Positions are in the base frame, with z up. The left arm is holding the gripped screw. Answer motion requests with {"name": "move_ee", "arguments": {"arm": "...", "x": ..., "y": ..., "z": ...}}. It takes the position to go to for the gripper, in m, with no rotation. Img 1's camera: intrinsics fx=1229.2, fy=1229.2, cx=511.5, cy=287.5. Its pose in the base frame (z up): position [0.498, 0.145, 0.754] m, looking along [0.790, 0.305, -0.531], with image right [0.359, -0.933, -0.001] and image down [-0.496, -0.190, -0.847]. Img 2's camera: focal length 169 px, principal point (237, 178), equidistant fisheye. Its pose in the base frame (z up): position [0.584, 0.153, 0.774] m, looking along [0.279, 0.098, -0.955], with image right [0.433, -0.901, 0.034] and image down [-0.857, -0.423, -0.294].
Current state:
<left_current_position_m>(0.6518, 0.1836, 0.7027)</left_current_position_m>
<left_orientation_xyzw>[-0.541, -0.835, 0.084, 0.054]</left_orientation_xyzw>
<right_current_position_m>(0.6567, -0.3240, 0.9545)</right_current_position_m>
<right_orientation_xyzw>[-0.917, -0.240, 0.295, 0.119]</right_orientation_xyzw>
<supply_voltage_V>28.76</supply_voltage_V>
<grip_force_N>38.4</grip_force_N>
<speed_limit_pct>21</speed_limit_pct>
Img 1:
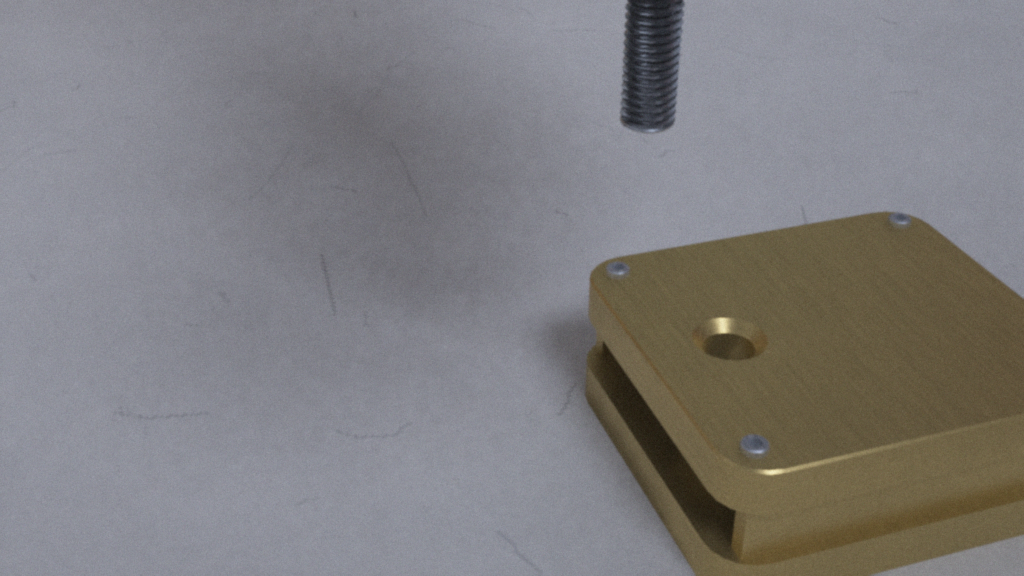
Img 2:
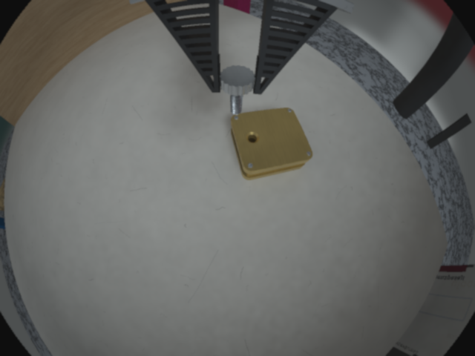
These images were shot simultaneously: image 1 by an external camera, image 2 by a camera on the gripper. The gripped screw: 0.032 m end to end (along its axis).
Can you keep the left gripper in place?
{"name": "move_ee", "arguments": {"arm": "left", "x": 0.6518, "y": 0.1836, "z": 0.7027}}
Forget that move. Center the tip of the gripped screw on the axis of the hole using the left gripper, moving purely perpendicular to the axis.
{"name": "move_ee", "arguments": {"arm": "left", "x": 0.6602, "y": 0.1699, "z": 0.7027}}
